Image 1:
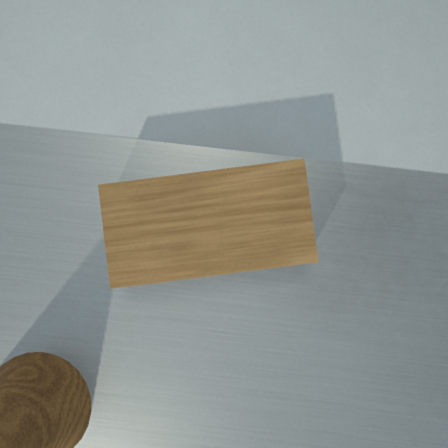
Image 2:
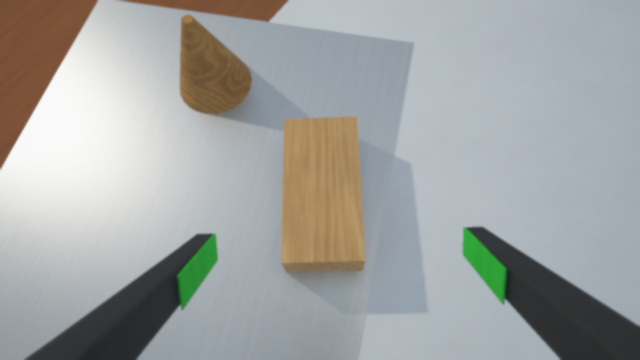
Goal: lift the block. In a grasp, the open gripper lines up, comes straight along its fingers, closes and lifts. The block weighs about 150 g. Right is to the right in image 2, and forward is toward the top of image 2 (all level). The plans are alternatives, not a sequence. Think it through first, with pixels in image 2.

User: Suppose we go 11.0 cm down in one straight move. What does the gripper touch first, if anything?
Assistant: Path of the gripper's tip: [338, 243] to [339, 289]
Height above the table: 16.8 cm to 5.8 cm
Nothing is in the way.
Answer: Nothing

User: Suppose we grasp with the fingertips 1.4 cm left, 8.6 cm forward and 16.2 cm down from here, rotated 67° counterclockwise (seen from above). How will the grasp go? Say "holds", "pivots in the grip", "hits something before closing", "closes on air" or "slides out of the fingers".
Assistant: Open fingertips: [298, 248] and [342, 146]
Their height above the table: 0.6 cm
Way in: a finger hits the block at [328, 253].
Answer: hits something before closing

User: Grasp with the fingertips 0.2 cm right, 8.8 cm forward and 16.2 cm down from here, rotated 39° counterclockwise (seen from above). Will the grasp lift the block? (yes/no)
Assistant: Open fingertips: [294, 228] and [383, 157]
Their height above the table: 0.5 cm
Way in: a finger hits the block at [311, 245].
Answer: no
